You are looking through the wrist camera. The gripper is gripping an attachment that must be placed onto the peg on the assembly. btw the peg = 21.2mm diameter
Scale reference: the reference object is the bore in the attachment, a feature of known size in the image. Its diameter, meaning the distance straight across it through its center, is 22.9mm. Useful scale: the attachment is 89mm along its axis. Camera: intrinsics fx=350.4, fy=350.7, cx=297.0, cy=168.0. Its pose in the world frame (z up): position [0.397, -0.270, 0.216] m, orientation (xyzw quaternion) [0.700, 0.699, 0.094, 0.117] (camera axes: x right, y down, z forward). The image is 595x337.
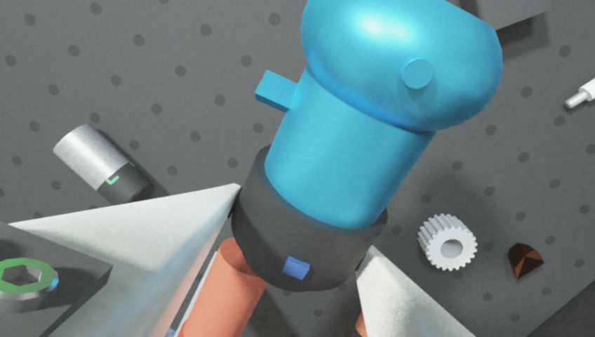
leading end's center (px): (284, 253)
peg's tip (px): (248, 256)
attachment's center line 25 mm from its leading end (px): (313, 200)
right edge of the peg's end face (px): (274, 269)
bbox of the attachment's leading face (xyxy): [240, 220, 326, 292]
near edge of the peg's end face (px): (238, 271)
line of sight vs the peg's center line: 58°
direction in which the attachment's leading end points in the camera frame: [-0.39, 0.79, 0.47]
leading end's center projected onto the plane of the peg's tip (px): (276, 268)
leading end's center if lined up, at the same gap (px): (255, 240)
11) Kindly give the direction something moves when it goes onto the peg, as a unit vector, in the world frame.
[0.90, -0.43, 0.00]
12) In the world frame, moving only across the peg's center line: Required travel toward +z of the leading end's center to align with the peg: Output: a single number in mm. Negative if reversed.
-1
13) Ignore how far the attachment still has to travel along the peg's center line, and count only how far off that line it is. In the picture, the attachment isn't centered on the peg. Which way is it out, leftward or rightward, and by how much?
Rightward, 11 mm
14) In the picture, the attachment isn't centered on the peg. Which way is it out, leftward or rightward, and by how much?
Rightward, 11 mm
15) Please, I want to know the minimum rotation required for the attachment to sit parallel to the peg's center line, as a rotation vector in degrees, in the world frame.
[-5, -10, -1]
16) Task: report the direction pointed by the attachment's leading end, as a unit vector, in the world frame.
[0.89, -0.40, -0.20]
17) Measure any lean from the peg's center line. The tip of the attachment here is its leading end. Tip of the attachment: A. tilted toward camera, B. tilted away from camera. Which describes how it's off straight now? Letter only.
B
